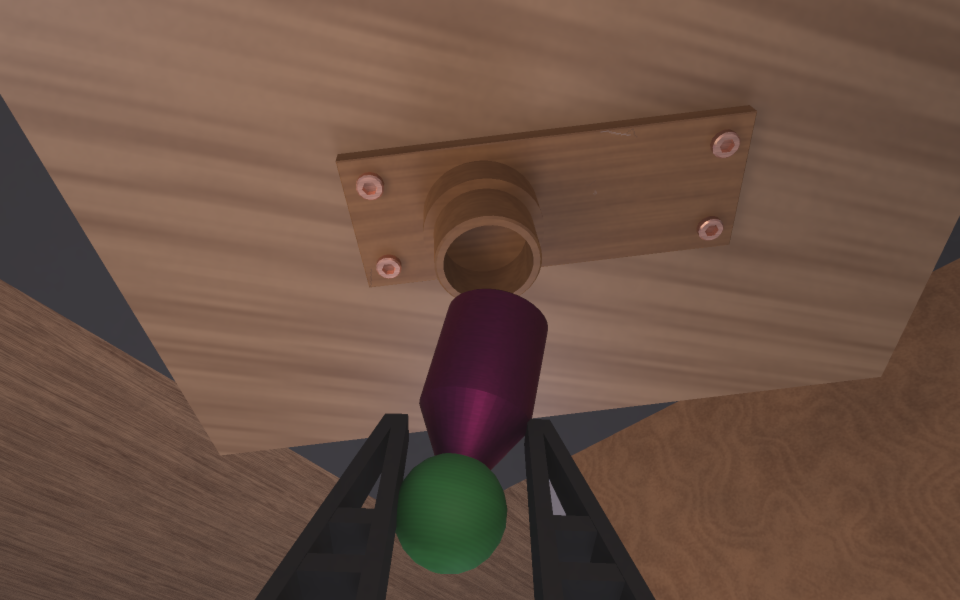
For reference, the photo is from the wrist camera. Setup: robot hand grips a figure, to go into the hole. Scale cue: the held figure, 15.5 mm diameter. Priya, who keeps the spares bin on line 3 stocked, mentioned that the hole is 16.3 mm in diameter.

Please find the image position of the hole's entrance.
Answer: (488, 264)
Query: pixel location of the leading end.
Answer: (498, 318)
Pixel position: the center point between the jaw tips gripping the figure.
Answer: (467, 429)
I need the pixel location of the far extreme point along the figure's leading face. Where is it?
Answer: (505, 345)
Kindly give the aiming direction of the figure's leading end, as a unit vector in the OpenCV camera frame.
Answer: [0.22, -0.78, 0.59]
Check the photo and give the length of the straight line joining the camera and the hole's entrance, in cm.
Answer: 10.3 cm
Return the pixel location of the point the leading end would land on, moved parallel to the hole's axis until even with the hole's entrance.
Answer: (488, 254)
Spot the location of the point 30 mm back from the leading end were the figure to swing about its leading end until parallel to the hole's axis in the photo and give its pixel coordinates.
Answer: (524, 490)
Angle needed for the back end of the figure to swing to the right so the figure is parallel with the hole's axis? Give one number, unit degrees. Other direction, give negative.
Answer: 18
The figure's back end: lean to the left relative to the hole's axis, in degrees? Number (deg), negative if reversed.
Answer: 18
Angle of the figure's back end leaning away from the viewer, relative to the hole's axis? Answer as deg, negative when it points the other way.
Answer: 13
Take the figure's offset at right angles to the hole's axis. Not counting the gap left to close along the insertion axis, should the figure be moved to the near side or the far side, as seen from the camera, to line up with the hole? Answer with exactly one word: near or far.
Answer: far
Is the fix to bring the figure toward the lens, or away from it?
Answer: Away from the lens, 2.2 mm.
